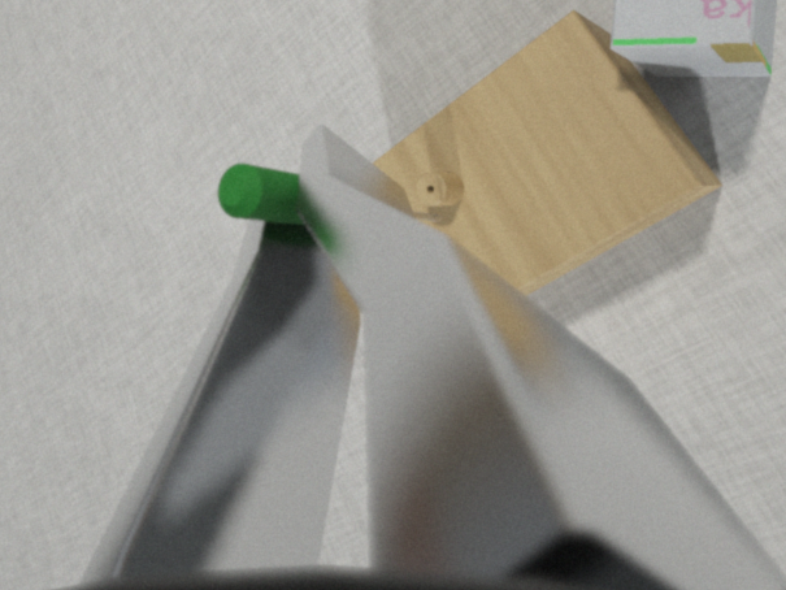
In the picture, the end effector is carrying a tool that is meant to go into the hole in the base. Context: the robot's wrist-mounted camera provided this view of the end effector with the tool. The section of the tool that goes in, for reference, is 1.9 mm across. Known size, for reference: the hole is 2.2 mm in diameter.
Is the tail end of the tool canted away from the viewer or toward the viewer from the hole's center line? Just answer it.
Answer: toward
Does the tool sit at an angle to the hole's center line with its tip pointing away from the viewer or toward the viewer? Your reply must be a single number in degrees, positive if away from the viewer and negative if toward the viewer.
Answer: 4.5
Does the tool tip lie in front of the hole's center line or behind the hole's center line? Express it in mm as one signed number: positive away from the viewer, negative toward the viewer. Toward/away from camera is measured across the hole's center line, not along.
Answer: -4
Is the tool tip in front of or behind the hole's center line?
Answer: in front
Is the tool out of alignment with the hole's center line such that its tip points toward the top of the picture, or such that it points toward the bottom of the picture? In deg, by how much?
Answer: down, 5.1 deg
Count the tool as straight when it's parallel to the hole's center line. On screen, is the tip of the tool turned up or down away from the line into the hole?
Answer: down
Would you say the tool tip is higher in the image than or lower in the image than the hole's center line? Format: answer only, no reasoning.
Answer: lower
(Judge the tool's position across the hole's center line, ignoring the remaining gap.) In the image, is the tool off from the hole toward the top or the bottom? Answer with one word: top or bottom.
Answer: bottom
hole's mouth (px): (430, 189)
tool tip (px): (441, 218)
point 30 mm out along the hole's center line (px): (371, 189)
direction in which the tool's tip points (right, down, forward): [0.52, 0.13, 0.84]
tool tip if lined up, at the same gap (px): (426, 189)
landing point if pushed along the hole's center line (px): (444, 218)
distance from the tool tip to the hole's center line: 9 mm
